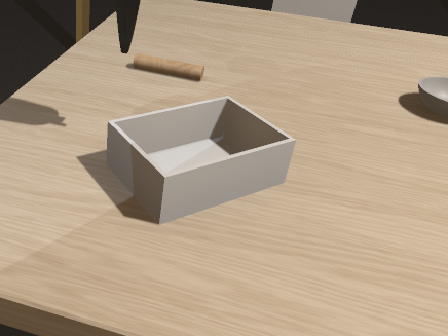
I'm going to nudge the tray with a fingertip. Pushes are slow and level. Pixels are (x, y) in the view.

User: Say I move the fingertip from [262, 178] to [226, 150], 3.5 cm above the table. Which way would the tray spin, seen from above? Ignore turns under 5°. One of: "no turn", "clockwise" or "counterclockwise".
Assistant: counterclockwise
